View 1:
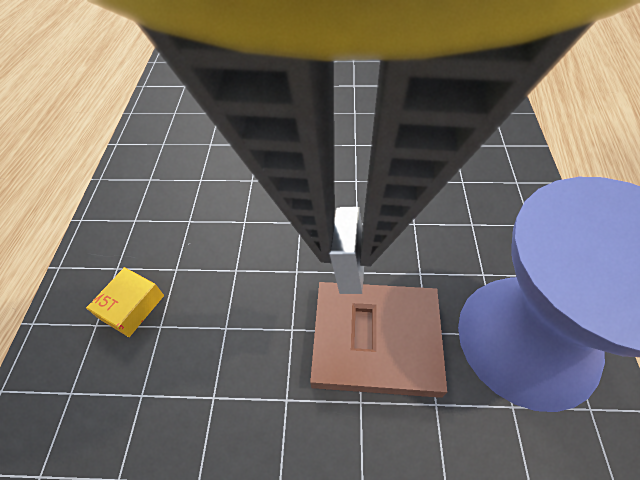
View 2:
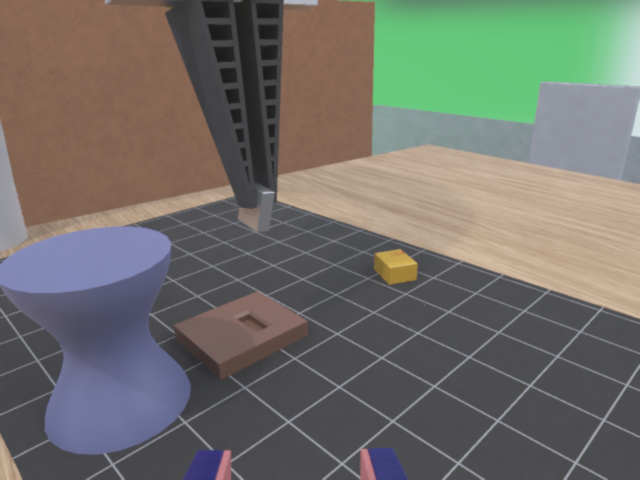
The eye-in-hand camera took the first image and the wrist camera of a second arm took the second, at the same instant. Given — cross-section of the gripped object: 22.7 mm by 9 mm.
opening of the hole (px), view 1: (364, 326)
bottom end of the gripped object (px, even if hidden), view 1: (353, 271)
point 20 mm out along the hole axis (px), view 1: (366, 311)
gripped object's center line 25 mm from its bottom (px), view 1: (345, 230)
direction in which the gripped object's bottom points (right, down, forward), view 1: [0.17, 0.66, 0.73]
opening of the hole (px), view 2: (252, 320)
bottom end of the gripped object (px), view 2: (253, 225)
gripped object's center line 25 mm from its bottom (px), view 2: (258, 187)
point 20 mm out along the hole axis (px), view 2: (250, 294)
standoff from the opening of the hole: 65 mm
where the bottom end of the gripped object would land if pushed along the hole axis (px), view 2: (259, 314)
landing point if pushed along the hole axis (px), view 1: (348, 331)
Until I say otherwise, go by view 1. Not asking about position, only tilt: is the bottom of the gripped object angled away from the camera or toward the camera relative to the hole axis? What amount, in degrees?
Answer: toward, 6°
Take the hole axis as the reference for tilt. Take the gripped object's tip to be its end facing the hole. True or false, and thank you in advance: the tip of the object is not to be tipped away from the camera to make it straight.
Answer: False
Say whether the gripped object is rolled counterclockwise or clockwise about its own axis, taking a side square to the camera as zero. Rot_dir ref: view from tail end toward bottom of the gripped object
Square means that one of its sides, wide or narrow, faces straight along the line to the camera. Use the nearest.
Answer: clockwise
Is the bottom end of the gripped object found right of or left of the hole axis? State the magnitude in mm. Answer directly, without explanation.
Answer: left, 8 mm
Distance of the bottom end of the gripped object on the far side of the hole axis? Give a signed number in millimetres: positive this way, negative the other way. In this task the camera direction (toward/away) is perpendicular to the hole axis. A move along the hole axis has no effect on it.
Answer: -4
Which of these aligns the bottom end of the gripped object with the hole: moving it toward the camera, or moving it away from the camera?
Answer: away
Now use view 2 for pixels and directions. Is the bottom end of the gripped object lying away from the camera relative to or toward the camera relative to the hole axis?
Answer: away
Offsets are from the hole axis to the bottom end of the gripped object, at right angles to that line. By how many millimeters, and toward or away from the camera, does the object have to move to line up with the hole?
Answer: 7 mm toward the camera.
